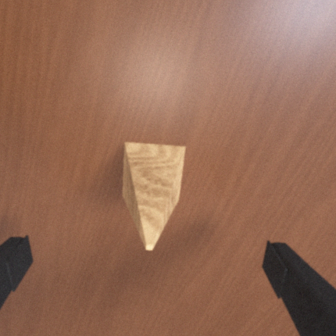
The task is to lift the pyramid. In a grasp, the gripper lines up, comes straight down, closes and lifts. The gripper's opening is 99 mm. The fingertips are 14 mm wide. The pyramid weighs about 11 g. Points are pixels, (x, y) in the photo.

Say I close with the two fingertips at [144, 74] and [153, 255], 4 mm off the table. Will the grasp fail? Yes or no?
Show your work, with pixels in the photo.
Way in: clear.
The fingers overlap it by 51 mm from their tips.
Width at the pads: 29 mm
Once gripped, the pads press on it about 15° from head-on.
Weight: about 11 g
Center of mass: [152, 185], 1 mm horizontally from the middle of where it's gripped
The pads can hold that.
Answer: No
